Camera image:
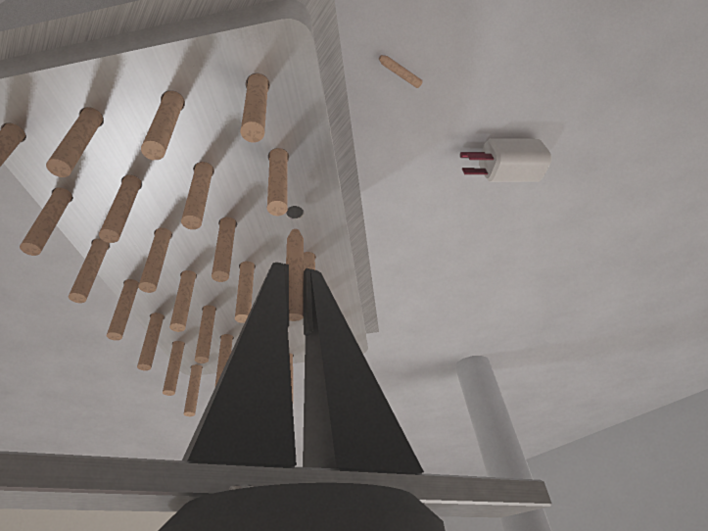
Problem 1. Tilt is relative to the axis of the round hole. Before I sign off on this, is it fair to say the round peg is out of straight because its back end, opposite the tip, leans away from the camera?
Yes
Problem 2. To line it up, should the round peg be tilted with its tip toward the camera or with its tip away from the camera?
Tilt it 9° with its tip away from the camera.
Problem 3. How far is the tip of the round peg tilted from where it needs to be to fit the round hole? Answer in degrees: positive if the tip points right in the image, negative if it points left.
+2°
